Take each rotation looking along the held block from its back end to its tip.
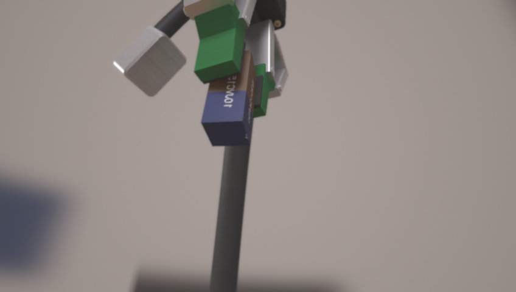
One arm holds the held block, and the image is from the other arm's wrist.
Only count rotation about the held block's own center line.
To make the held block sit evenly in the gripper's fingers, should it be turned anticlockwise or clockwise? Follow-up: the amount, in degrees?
Clockwise, 15°
